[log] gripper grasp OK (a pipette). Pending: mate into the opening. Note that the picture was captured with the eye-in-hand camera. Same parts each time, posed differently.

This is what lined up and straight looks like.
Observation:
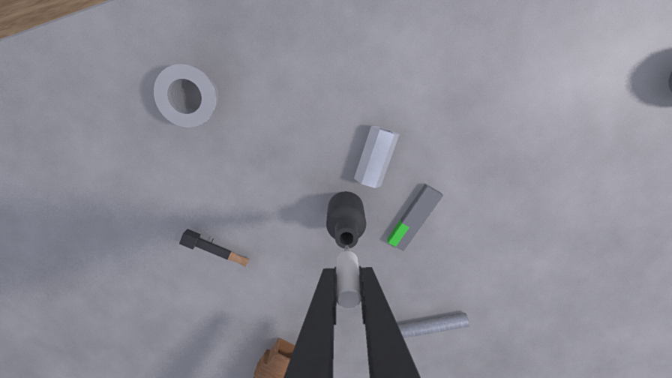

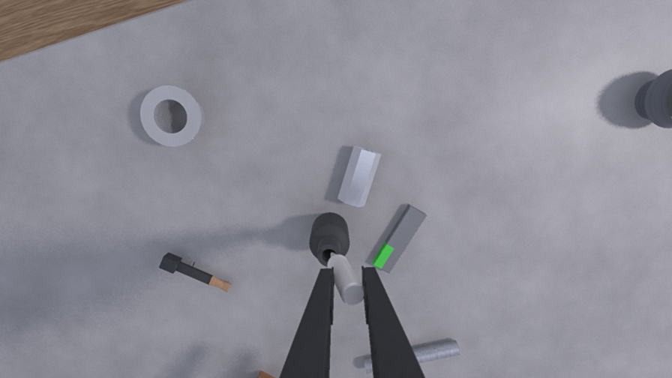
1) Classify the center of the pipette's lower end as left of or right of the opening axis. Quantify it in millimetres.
right, 2.0 mm
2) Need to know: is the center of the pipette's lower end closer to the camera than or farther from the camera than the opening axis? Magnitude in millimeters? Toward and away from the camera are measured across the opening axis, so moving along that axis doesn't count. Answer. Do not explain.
closer, 4.1 mm
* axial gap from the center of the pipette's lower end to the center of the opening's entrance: 6.6 mm

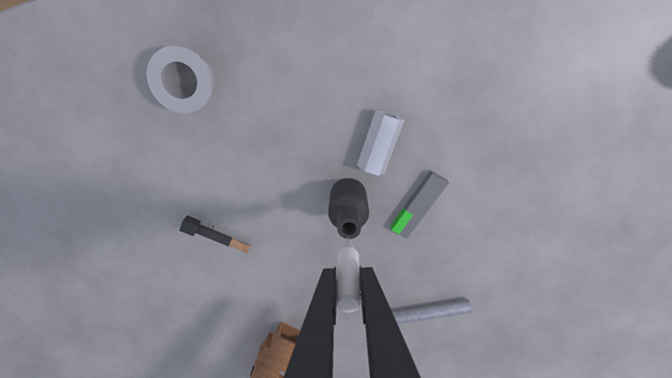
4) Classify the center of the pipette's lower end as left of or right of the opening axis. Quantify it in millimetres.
left, 0.6 mm
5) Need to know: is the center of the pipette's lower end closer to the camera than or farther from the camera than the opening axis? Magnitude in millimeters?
farther, 1.9 mm
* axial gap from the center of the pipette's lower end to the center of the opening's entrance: 9.0 mm
